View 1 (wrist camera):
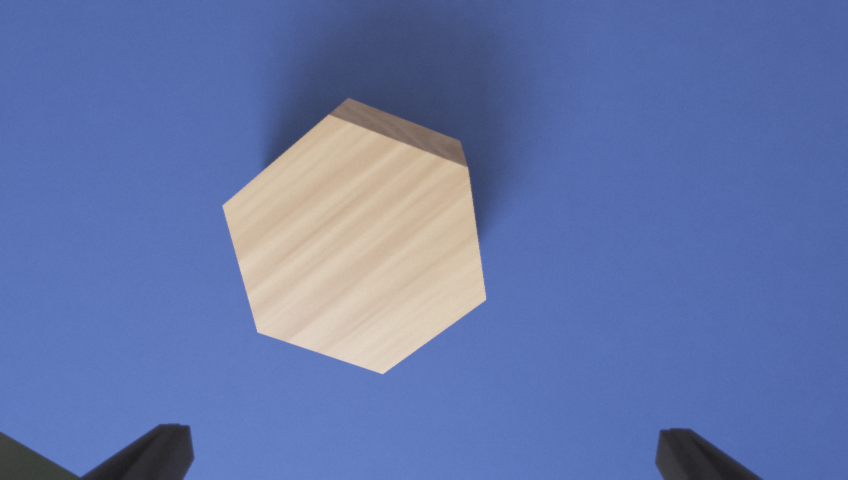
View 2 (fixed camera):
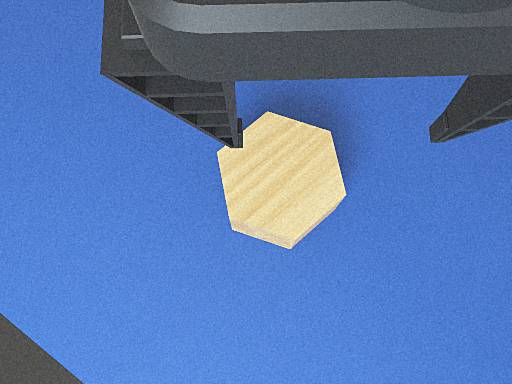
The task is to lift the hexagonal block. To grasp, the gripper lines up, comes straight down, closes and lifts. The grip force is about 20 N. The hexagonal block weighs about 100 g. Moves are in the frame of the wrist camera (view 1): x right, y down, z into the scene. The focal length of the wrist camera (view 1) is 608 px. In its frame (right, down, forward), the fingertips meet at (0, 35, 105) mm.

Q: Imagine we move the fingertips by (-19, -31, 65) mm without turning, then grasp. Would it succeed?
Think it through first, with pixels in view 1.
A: Open fingertips: (214, 252) and (500, 254)
Their height above the table: 45 mm
Way in: clear.
Between the pads: nothing. They close 3 mm short of it.
Answer: No.
